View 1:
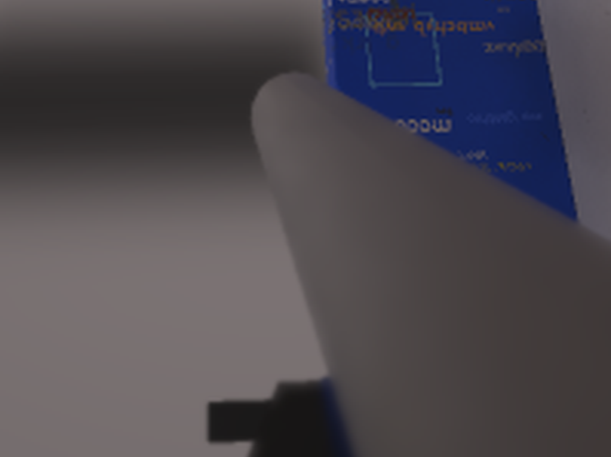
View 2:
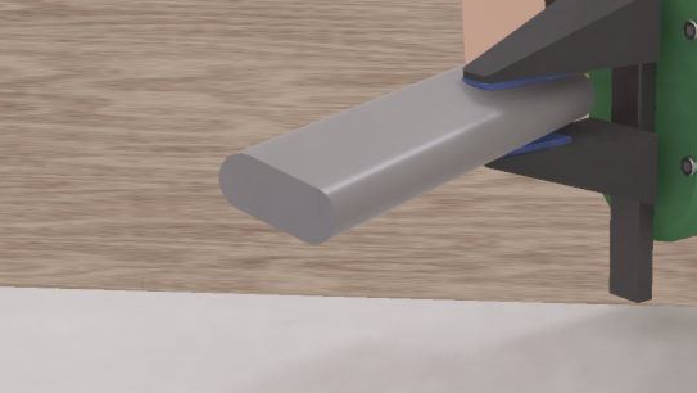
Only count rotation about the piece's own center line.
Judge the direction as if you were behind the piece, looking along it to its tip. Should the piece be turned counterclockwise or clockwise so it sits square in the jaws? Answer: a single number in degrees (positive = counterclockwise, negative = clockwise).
-17
